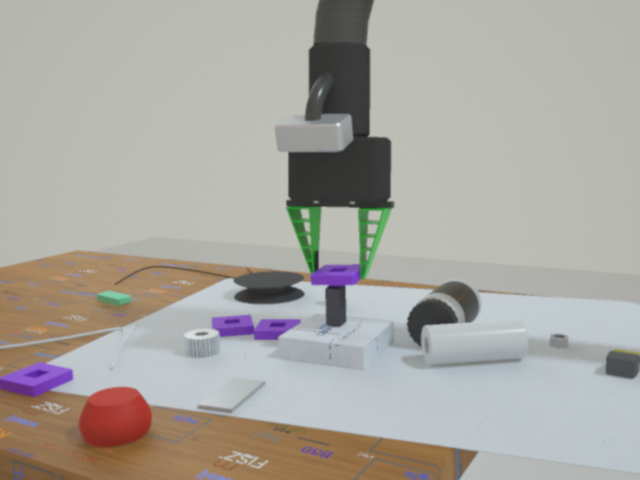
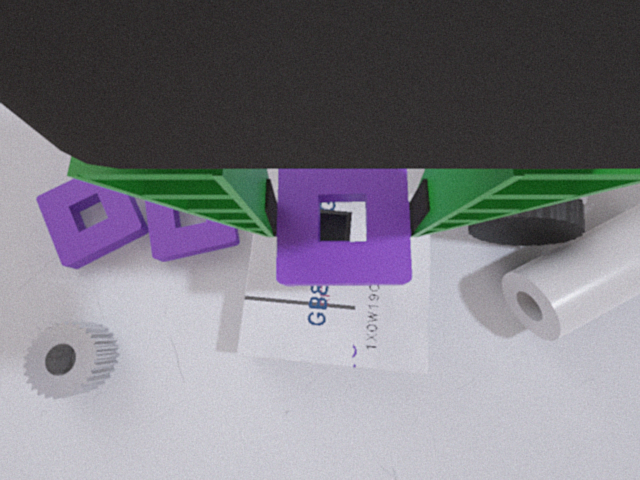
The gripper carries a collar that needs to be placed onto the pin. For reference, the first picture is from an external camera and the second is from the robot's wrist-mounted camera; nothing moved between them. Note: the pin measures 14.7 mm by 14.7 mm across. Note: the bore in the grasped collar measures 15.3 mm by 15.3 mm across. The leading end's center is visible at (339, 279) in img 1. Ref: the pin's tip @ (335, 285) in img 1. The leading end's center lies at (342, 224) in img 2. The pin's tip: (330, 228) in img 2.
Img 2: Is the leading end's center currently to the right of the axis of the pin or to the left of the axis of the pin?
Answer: right
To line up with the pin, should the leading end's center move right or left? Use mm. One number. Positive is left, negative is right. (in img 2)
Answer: 4.0
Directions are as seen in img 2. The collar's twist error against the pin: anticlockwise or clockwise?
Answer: The twist error is anticlockwise.
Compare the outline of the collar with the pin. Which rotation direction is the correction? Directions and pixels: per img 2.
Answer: Clockwise
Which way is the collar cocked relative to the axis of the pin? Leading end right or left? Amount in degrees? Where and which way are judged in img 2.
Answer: right, 3 degrees
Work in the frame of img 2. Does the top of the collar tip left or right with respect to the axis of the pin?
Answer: left
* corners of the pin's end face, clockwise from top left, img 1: (327, 286), (332, 283), (343, 284), (338, 286)
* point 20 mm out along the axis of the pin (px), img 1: (334, 263)
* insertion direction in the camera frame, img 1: [0.03, 0.98, 0.17]
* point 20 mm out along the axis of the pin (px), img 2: (331, 210)
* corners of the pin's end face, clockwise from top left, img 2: (316, 212), (346, 214), (344, 244), (313, 241)
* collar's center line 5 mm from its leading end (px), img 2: (342, 220)
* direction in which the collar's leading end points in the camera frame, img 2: [0.07, 0.20, 0.98]
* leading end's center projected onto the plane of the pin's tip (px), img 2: (341, 228)
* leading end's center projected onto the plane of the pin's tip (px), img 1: (339, 285)
